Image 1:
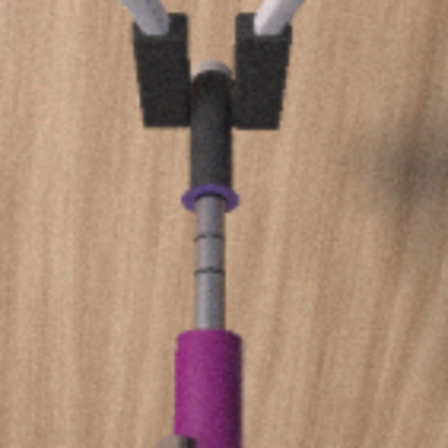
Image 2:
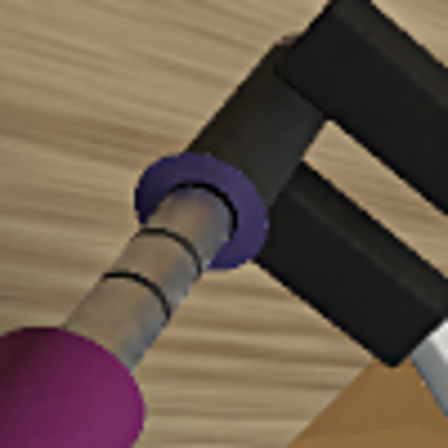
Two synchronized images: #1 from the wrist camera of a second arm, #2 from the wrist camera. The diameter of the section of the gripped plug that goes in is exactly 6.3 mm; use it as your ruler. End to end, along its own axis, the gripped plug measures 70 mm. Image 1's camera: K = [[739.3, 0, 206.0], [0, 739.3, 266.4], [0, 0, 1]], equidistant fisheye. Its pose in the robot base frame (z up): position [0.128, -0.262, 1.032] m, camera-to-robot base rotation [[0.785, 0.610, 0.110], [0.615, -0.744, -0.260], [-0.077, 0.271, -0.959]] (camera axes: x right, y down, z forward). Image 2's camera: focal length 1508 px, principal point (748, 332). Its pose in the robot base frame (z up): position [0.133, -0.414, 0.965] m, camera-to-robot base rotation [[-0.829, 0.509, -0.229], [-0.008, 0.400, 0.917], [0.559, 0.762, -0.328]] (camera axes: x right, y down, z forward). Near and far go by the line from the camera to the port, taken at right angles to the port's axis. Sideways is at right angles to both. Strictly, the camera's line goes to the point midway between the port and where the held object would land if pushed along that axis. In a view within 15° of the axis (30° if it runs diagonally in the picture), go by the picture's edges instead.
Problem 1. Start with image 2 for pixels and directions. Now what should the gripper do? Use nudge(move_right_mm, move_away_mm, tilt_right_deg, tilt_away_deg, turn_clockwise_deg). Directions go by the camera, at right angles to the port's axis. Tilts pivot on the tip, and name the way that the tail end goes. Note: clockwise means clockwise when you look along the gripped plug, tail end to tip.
nudge(0.1, 0.1, 0, 0, 0)
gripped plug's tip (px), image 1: (210, 201)
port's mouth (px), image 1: (210, 200)
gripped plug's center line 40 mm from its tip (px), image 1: (208, 391)
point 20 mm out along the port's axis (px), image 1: (210, 290)
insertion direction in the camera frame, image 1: [0.01, -0.90, 0.43]
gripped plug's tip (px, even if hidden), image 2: (200, 213)
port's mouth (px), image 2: (201, 213)
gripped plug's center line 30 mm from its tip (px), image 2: (61, 397)
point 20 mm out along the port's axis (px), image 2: (115, 327)
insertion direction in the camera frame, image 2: [0.04, -0.53, 0.85]
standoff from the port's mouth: 0 mm
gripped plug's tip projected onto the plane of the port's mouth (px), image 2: (201, 212)
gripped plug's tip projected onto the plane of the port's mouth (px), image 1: (210, 200)
